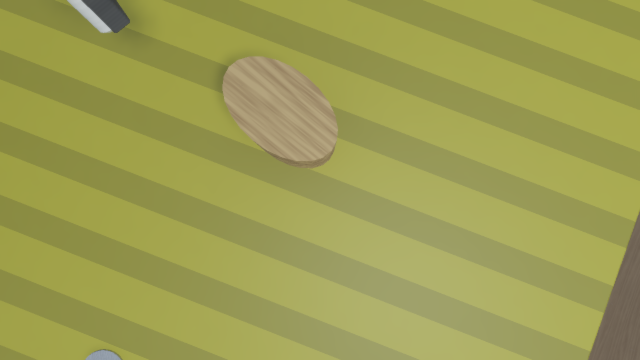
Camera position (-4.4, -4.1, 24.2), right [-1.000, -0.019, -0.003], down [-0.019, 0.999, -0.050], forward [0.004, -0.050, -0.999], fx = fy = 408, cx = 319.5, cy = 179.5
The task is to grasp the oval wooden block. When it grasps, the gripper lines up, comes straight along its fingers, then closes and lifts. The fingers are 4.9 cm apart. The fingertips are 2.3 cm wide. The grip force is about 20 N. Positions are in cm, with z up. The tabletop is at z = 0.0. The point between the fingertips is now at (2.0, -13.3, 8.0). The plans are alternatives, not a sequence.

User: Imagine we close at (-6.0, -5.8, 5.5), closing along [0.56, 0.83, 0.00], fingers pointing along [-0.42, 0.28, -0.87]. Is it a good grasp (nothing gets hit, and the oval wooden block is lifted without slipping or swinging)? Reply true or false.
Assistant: false

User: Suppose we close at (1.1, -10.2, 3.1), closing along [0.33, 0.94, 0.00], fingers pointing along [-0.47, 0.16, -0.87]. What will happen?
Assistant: It slips out as the fingers close.

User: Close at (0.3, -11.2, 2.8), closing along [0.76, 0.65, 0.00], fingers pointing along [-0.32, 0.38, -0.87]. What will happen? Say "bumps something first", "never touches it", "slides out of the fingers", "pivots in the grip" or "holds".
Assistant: slides out of the fingers
